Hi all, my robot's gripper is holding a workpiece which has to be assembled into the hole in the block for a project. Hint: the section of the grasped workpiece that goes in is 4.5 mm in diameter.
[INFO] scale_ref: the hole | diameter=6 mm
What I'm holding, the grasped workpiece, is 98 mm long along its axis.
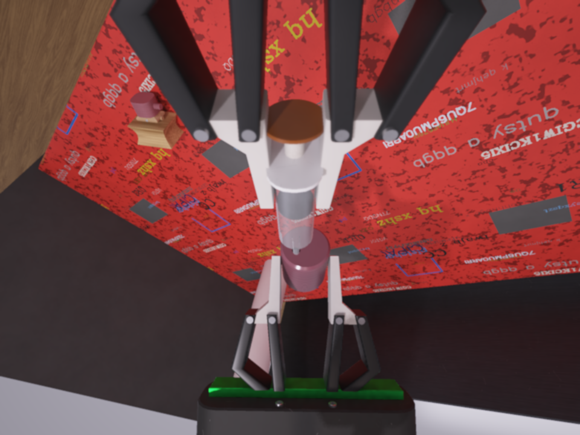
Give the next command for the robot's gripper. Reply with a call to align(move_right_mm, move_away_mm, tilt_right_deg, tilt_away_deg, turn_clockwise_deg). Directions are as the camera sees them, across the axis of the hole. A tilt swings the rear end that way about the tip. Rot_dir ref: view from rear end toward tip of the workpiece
align(0.0, 10.4, 1, 0, 0)
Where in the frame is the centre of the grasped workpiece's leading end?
x=296, y=252
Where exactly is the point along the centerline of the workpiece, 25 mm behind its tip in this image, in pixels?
x=295, y=231
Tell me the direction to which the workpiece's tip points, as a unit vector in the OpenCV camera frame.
[0.03, 0.57, 0.82]
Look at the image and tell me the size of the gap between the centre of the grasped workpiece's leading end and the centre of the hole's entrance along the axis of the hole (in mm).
16
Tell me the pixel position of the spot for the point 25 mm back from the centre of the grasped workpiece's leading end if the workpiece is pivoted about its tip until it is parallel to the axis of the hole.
x=296, y=231
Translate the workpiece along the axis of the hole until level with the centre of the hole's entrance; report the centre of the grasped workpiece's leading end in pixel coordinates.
x=296, y=263
